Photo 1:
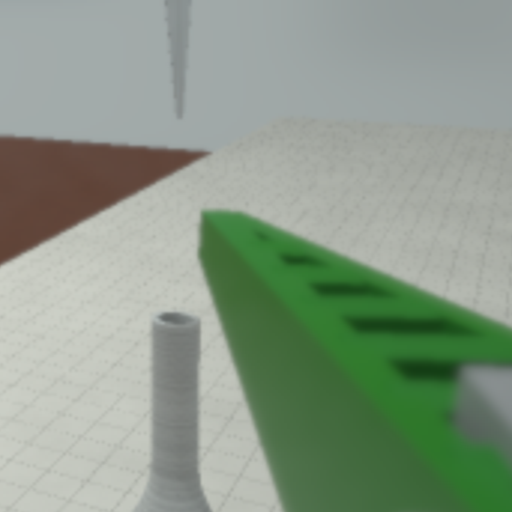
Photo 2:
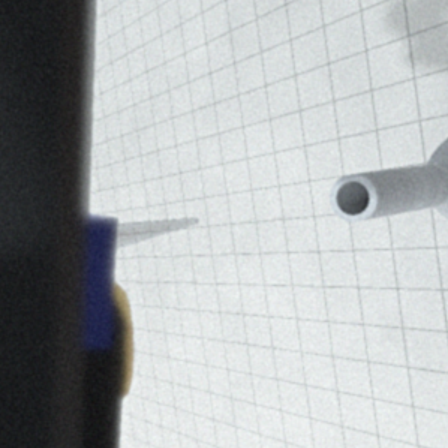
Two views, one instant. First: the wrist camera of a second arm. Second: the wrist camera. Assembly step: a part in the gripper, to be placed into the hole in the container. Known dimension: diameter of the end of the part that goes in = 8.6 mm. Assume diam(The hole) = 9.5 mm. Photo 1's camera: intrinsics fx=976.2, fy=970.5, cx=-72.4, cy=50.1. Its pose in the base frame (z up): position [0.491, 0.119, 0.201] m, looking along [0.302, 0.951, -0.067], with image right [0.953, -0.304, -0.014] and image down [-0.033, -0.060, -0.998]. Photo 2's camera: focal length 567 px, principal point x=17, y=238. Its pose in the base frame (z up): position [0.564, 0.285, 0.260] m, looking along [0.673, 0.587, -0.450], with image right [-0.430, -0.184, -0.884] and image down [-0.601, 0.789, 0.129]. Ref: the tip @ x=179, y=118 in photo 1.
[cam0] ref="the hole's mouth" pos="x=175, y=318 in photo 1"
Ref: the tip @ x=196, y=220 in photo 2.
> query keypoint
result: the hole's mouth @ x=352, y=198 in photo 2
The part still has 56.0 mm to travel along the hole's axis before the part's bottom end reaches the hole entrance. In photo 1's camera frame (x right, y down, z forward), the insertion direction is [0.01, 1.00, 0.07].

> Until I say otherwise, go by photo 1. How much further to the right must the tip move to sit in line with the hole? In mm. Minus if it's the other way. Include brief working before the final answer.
Tip at x=179, y=118, hole at x=175, y=318
Gap along the axis ≈ 56.0 mm
Pushed straight in, it lands at x=179, y=316
Its miss has a component of 3.8 px to the right
Scale that way ≈ 3.7 px/mm
Offset = 3.8 / 3.7 = 1.0 mm
So: -1.0
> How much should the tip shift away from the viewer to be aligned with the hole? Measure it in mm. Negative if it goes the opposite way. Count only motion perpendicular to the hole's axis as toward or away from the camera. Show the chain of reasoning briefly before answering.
Photo 1: tip at x=179, y=118, hole at x=175, y=318
Photo 2: tip at x=196, y=220, hole at x=352, y=198
Let g be the gap along the axis, d the offset away from photo 1's camera, and s the offset to the right in photo 1
s ≈ 1.0 mm
In photo 1 it looks 53.6 mm out along the axis: 0.95 g + 0.32 d = 53.6
In photo 2 it looks 31.9 mm out along the axis: 0.54 g + 0.81 d + 0.23 s = 31.9
Solving: g = 55.8 mm, d = 1.9 mm
So: -1.9
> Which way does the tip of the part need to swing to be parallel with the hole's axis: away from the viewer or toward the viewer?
Away
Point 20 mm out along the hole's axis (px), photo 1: x=175, y=248
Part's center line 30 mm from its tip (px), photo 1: x=178, y=11
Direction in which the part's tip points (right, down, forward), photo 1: [0.02, 1.00, 0.03]
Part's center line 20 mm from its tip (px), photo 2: x=127, y=233
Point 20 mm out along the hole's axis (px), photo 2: x=304, y=205
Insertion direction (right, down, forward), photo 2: [0.88, -0.13, 0.45]
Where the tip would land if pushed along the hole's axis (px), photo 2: x=345, y=197
